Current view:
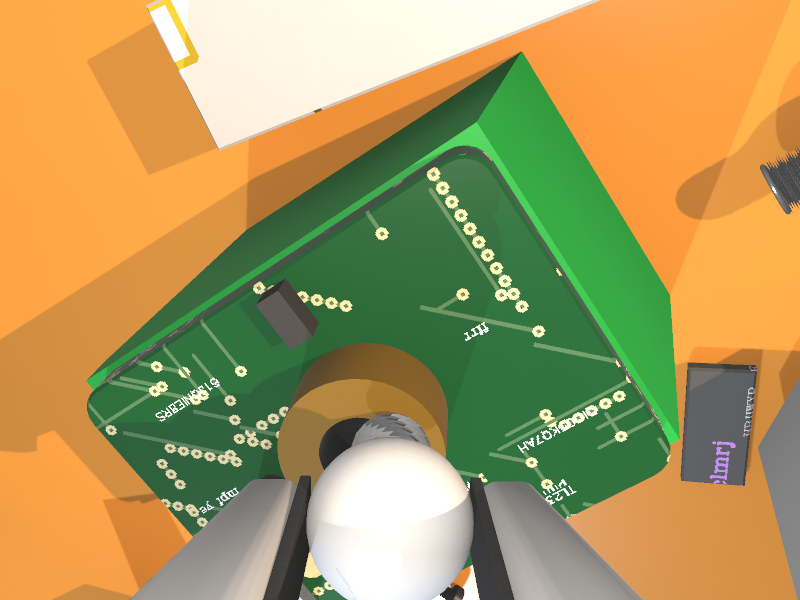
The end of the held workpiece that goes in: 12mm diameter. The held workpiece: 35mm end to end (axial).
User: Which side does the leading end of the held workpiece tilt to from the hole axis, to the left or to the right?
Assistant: left

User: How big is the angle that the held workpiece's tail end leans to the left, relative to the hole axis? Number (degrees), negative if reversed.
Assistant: -2.7

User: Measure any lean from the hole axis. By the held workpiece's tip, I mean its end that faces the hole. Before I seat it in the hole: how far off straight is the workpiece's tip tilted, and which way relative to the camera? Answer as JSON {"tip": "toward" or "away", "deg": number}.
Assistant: {"tip": "away", "deg": 12.4}

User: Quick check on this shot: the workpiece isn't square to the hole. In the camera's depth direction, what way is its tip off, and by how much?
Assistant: Away from the camera, 12.4°

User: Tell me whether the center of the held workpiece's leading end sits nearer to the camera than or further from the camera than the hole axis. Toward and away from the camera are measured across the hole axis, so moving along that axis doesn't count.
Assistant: nearer

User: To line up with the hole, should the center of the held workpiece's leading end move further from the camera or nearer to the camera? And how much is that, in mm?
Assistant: further, 4 mm
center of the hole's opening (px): [361, 455]
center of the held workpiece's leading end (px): [391, 449]
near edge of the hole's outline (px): [368, 418]
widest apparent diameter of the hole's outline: 85 px
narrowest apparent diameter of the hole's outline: 72 px
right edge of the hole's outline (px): [402, 463]
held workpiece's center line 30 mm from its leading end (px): [390, 541]
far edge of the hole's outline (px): [354, 490]
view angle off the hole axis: 32.8°
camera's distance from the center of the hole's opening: 12.7 cm
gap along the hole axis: 2 mm
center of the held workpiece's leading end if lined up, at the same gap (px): [359, 463]
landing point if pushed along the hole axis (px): [392, 441]
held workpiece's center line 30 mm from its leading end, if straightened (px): [367, 587]
